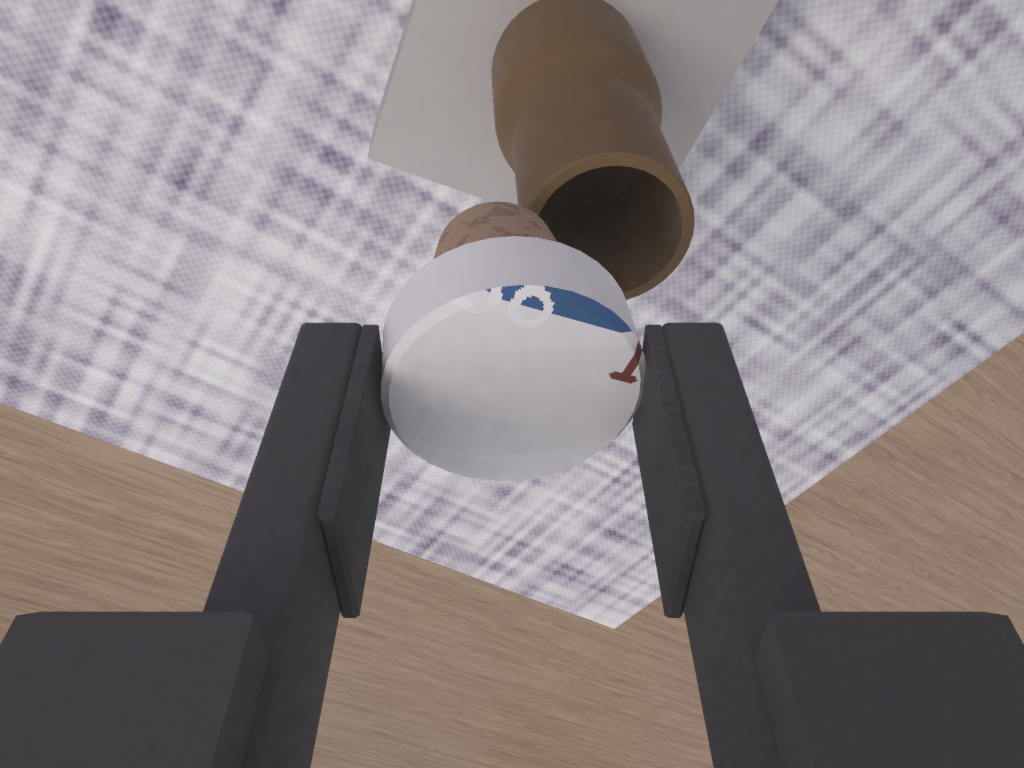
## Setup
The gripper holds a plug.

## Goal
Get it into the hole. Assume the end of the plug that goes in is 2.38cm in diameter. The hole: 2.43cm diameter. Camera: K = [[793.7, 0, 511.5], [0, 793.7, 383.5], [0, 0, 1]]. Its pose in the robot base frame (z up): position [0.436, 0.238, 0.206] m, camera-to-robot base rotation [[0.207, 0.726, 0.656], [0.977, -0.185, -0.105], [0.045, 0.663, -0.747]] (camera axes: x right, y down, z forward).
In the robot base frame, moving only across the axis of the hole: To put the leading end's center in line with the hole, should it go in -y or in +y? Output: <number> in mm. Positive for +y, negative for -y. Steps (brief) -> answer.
Move right ≈ 18.1 mm, along [0.04, 1.00, 0.00]
Move away from the camera ≈ 4.8 mm, along [1.00, -0.04, 0.00]
y: 18.1 × 1.0 + 4.8 × -0.04 = 17.9 mm
Final answer: 17.9

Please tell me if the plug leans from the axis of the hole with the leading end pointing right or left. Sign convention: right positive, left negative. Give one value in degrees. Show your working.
Leading end at (495, 253)
30 mm back along its center line: (514, 386)
If it were straight, that would be at (502, 382)
The difference has a component of 10.3 px right
At about 7.88 px/mm, that's 10.3 / 7.88 = 1.3 mm
Its back end leans asin(1.3 / 30) = 2° that way, so its leading end points left
Final answer: -2

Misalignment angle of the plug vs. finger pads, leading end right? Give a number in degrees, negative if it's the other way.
-5

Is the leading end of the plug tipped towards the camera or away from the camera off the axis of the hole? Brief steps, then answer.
Leading end at (495, 253)
30 mm back along its center line: (514, 386)
If it were straight, that would be at (502, 382)
The difference has a component of 5.9 px away from the camera
At about 5.95 px/mm, that's 5.9 / 5.95 = 1.0 mm
Its back end leans asin(1.0 / 30) = 2° that way, so its leading end points towards the camera
Final answer: Towards

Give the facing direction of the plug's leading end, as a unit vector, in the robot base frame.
[-0.03, -0.04, -1.00]

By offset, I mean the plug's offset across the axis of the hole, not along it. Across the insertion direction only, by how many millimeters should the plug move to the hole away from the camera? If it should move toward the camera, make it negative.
+4.8 mm

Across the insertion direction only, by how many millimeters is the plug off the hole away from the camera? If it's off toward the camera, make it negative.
-4.8 mm

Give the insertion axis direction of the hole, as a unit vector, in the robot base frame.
[0.00, 0.00, -1.00]

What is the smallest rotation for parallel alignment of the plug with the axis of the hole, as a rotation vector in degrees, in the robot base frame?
[2, -2, 0]

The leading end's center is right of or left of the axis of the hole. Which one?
Left

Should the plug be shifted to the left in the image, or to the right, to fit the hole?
It should be shifted to the right.

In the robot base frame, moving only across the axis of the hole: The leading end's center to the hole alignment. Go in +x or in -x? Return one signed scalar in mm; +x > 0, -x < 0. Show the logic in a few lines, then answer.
Move right ≈ 18.1 mm, along [0.04, 1.00, 0.00]
Move away from the camera ≈ 4.8 mm, along [1.00, -0.04, 0.00]
x: 18.1 × 0.04 + 4.8 × 1.0 = 5.5 mm
Final answer: 5.5
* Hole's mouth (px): (608, 234)
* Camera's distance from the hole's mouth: 13.3 cm
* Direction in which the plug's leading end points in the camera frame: [-0.09, -0.68, 0.73]

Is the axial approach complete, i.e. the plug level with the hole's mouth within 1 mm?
No
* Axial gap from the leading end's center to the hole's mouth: 7.6 mm
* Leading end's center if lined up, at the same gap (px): (614, 260)
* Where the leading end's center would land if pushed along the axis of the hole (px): (494, 228)
